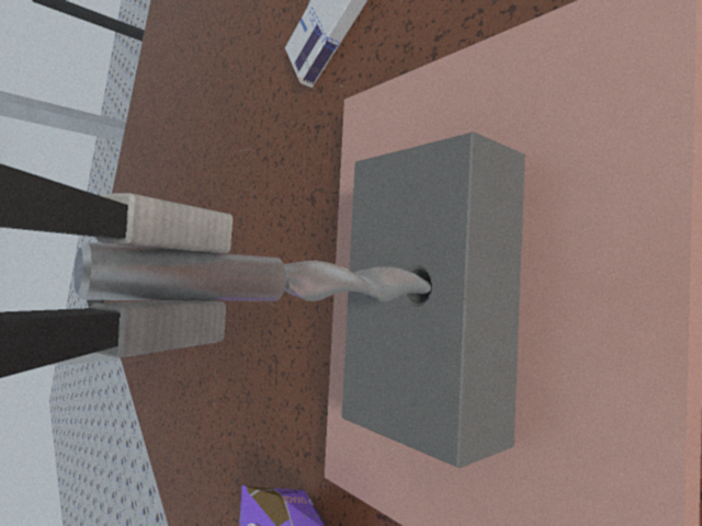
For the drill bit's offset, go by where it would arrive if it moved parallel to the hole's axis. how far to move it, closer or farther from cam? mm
farther, 1.0 mm
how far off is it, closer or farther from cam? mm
closer, 1.0 mm
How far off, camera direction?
1.0 mm too close to the camera.
